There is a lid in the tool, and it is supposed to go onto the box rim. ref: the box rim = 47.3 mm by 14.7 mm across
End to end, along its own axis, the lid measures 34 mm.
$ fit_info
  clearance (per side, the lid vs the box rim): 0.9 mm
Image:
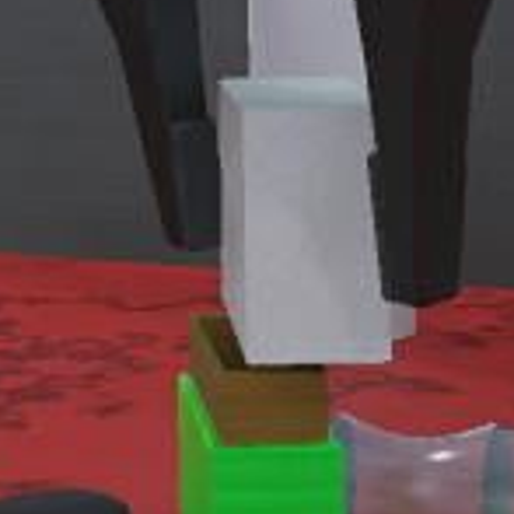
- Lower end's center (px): [299, 328]
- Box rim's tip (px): [253, 340]
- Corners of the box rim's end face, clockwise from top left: [189, 313], [281, 310], [327, 371], [220, 374]
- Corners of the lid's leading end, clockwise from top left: [221, 298], [344, 295], [391, 363], [247, 365]
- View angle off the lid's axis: 79°
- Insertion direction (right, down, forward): [0.04, 0.99, 0.11]
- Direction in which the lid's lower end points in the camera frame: [0.04, 0.99, 0.11]
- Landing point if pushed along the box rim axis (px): [299, 354]
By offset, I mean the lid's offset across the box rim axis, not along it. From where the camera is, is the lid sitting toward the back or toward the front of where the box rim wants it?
front
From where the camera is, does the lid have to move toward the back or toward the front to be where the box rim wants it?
back
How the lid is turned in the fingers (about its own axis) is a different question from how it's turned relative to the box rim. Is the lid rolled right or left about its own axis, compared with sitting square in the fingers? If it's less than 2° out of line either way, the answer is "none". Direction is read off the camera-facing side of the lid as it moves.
Left
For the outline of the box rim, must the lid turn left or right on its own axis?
Right
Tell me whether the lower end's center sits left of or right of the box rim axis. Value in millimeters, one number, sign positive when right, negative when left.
6.7
